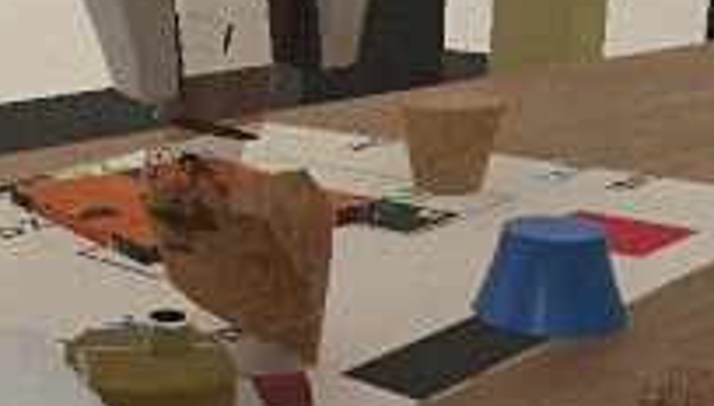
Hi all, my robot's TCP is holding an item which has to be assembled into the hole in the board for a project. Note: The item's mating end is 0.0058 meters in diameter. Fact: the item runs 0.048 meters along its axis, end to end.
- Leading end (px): (177,248)
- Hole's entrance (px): (168,316)
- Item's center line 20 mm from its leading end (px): (205,132)
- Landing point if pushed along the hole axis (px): (177,311)
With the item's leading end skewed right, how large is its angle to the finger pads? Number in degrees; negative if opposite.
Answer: -20
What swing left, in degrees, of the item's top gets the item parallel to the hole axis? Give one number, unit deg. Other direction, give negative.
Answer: 13
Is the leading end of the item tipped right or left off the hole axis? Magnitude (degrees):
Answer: Left, 13°
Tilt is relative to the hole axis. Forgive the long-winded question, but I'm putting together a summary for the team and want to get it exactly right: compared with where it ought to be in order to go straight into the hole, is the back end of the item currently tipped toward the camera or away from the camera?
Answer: Away
